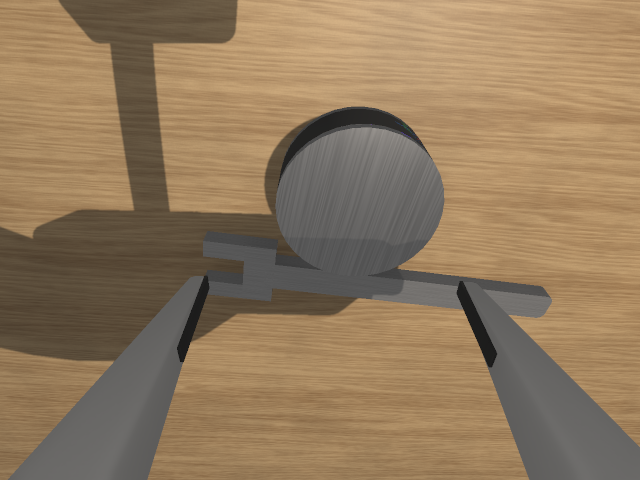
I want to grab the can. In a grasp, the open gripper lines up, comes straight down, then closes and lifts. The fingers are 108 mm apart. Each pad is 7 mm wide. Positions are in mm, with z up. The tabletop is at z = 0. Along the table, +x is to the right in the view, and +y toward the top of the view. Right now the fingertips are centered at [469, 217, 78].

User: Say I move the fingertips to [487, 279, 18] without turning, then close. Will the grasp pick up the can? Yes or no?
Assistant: No

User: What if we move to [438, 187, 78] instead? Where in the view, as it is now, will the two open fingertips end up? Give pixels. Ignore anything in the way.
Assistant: [153, 331] and [382, 335]

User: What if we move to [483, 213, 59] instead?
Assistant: [248, 261] and [472, 266]

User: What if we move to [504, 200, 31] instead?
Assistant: [296, 250] and [490, 255]

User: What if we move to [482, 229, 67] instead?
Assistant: [240, 244] and [484, 250]

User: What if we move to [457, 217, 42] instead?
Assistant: [201, 236] and [414, 241]

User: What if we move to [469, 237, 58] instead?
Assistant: [212, 218] and [452, 224]

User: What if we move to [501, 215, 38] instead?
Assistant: [288, 235] and [494, 239]
